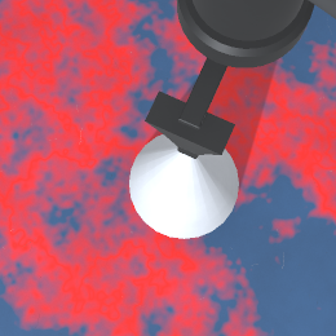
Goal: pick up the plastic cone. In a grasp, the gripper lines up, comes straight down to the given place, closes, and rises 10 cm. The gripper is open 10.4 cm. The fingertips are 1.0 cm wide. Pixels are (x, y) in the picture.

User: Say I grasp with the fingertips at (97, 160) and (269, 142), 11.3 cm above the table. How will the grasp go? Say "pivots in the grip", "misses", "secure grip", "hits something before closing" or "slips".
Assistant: secure grip
